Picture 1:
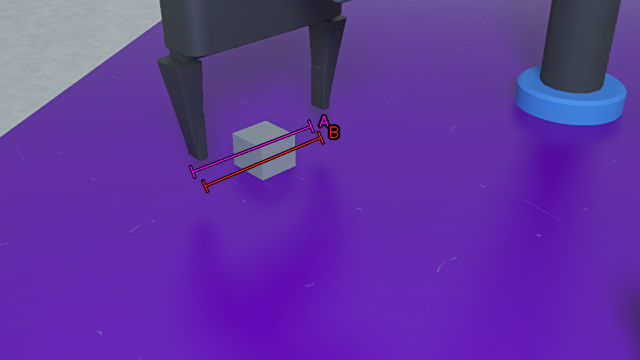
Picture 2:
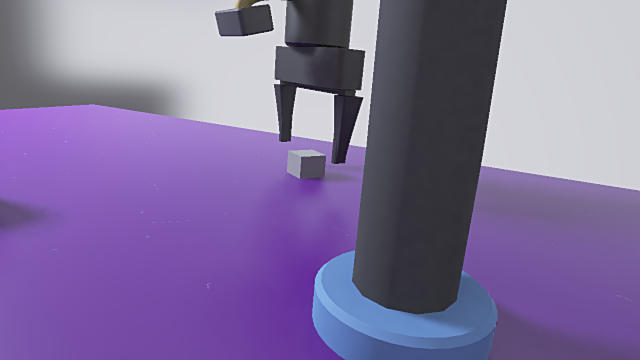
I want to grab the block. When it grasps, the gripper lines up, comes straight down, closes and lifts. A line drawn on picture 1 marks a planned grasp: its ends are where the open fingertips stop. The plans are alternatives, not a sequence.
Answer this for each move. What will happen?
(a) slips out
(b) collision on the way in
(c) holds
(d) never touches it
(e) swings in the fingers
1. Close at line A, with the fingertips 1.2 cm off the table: c
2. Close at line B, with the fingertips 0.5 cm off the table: c
